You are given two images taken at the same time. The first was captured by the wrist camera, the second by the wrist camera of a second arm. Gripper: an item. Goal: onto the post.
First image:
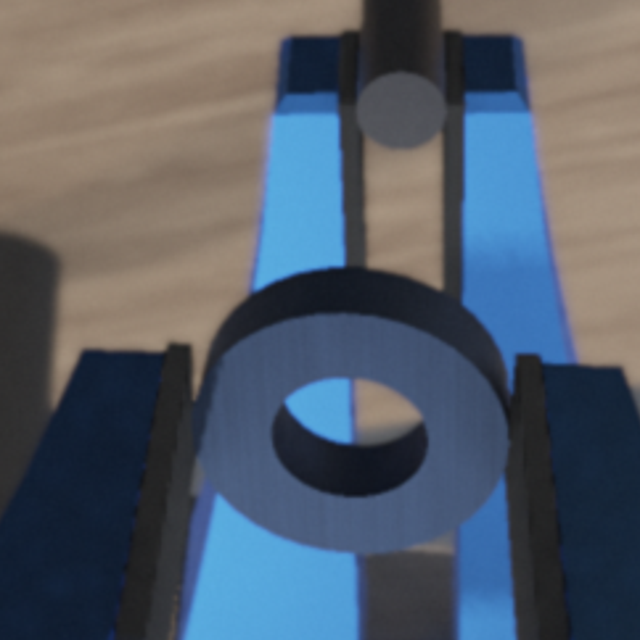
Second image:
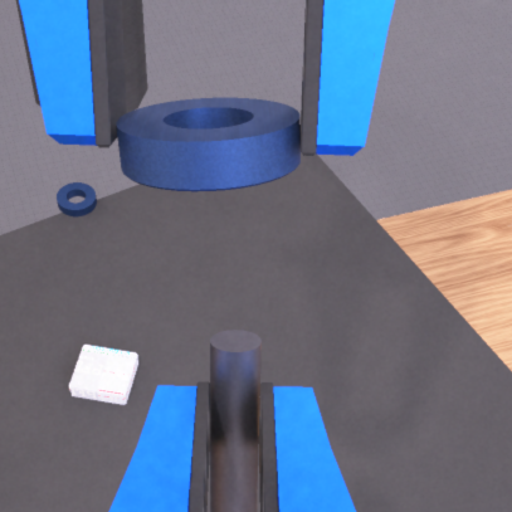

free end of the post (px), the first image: (401, 112)
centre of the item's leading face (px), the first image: (356, 386)
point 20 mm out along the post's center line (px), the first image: (401, 257)
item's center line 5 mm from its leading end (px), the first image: (350, 435)
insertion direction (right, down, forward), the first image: [-0.02, -0.53, 0.84]
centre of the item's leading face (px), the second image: (211, 164)
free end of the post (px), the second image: (235, 340)
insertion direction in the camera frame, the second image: [-0.04, 0.90, 0.44]
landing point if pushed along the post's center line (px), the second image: (211, 362)
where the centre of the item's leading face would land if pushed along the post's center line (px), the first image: (363, 184)
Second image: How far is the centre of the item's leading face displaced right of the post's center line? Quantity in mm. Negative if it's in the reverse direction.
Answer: -3.1
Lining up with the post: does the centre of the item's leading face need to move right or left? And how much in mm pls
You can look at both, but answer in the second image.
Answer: right, 3.1 mm
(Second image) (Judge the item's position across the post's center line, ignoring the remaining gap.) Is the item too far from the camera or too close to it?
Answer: Too close to the camera, by 6.5 mm.
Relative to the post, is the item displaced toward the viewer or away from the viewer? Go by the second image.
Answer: Toward the viewer
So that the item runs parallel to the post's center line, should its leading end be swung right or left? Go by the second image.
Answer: left
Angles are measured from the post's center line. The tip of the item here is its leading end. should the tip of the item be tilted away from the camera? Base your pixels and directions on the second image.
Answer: no
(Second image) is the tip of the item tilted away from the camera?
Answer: yes
